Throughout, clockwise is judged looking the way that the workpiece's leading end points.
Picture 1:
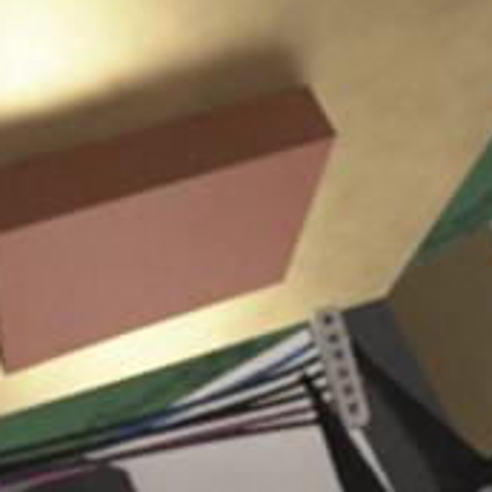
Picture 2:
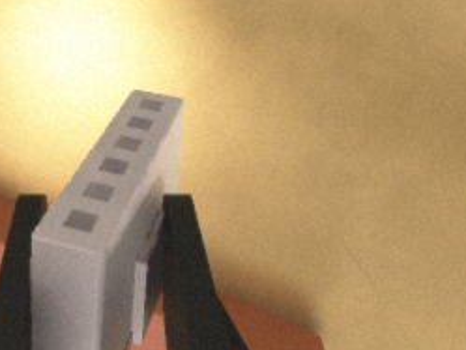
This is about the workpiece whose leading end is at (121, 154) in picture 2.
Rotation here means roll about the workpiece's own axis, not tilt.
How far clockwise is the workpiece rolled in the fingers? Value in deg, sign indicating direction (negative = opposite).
-19
